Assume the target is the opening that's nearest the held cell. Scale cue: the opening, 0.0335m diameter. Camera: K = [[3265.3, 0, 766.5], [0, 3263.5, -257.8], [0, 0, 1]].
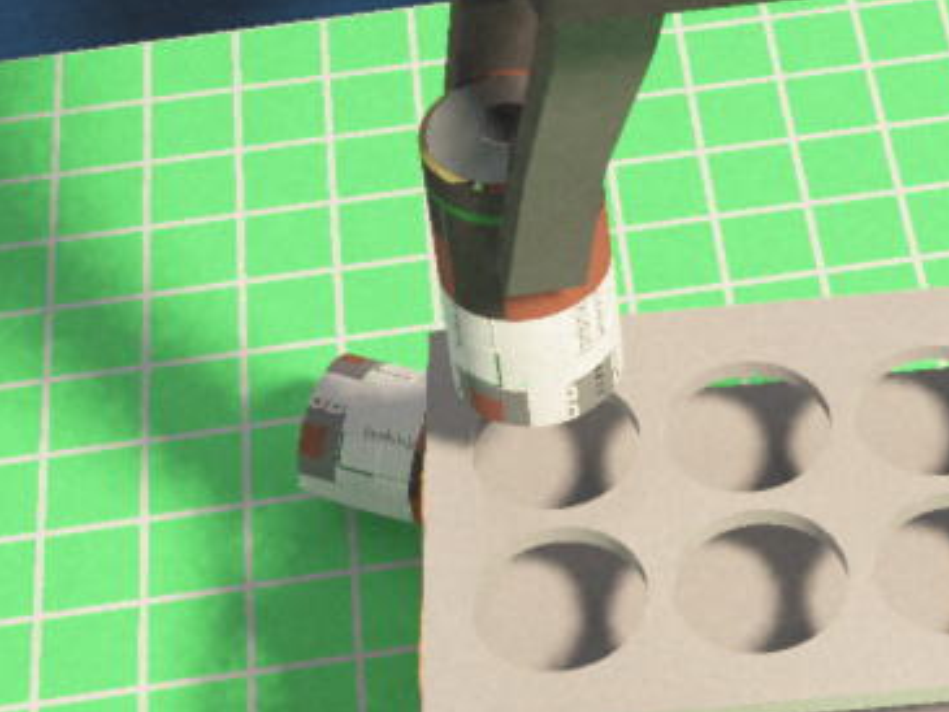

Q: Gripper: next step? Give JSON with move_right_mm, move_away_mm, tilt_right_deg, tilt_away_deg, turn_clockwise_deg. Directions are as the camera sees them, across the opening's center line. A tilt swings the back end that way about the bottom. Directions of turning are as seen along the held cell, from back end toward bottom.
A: {"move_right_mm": 1.2, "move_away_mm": -3.4, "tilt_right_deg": 0, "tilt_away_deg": -2, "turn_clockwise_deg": 0}
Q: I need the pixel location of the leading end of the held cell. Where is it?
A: [538, 364]
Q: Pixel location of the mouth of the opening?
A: [555, 442]
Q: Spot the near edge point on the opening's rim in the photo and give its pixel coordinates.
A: [563, 508]
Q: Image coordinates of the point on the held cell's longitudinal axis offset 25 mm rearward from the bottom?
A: [526, 270]
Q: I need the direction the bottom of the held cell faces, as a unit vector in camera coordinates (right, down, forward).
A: [0.05, 0.82, 0.57]
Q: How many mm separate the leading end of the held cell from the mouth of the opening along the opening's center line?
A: 18.9 mm
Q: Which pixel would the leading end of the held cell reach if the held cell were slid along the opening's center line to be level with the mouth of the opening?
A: [547, 430]
